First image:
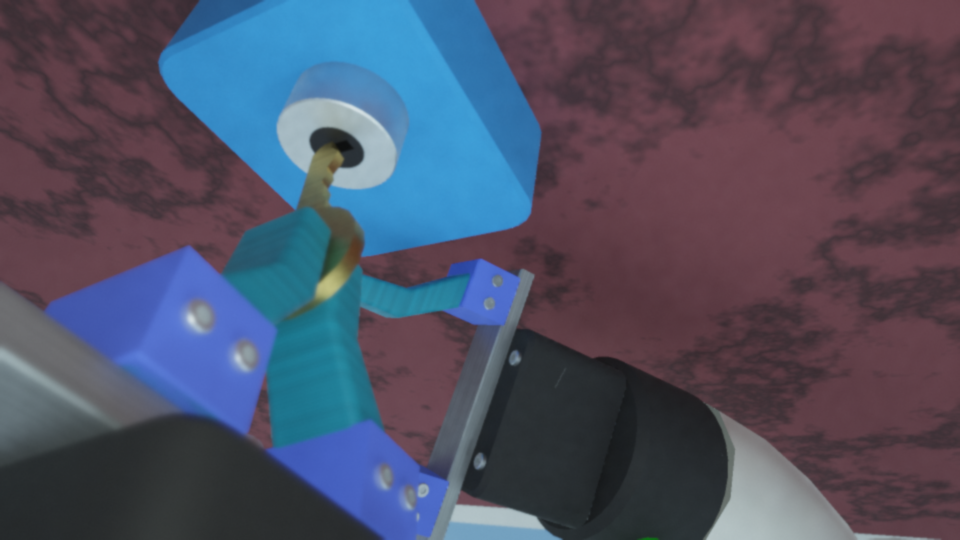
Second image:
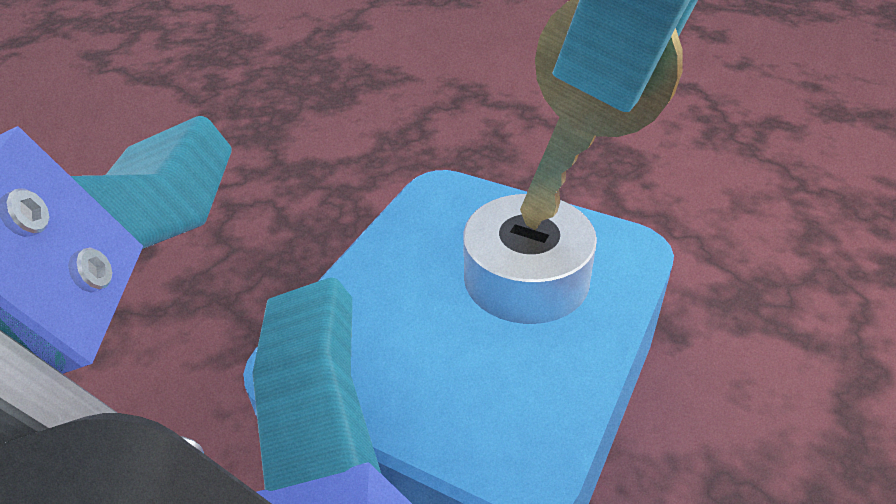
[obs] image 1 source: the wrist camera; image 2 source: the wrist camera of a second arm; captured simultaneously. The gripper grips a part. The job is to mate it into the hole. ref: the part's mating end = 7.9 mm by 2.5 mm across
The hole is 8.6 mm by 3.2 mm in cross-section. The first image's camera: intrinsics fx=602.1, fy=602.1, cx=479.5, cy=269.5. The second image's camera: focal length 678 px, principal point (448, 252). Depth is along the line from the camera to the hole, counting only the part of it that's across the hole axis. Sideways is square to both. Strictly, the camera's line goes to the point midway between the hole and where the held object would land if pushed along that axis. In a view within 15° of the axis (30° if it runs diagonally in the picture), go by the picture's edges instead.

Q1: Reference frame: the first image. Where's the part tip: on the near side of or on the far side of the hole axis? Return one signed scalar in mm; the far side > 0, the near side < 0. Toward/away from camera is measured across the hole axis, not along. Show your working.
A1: The first image: tip at (331, 147), hole at (337, 148)
The second image: tip at (532, 225), hole at (529, 233)
Let g be the gap along the axis, d the offset away from the first image's camera, and s the offset to the right in the first image
s ≈ -1.3 mm
In the first image it looks 0.3 mm out along the axis: 0.75 g + 0.66 d = 0.3
In the second image it looks 0.6 mm across the axis (right is positive): -0.96 d + 0.29 s = 0.6
Solving: g = 1.3 mm, d = -1.0 mm
Final answer: -1.0
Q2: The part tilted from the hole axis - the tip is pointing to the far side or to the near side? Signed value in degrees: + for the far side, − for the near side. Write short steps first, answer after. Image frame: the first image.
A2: Tip at (331, 147)
20 mm back along its center line: (317, 196)
If it were straight, that would be at (305, 209)
The difference has a component of 13.9 px to the near side
At about 2.61 px/mm, that's 13.9 / 2.61 = 5.3 mm
Its back end leans asin(5.3 / 20) = 15° that way, so its tip points to the far side
Final answer: 15
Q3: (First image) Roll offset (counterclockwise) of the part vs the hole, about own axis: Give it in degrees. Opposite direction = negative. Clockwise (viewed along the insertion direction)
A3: -2
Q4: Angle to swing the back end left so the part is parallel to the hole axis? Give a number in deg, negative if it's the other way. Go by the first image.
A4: 4
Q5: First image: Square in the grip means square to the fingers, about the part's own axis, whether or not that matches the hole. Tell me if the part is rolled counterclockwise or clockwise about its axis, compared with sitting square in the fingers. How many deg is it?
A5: 0°
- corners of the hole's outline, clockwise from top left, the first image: (319, 147), (346, 139), (354, 148), (327, 156)
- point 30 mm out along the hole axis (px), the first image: (298, 244)
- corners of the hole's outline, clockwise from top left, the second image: (515, 224), (549, 234), (544, 243), (509, 232)
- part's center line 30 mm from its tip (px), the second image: (582, 115)
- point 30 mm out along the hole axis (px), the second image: (537, 119)
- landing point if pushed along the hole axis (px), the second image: (532, 229)
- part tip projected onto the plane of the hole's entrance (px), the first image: (332, 143)
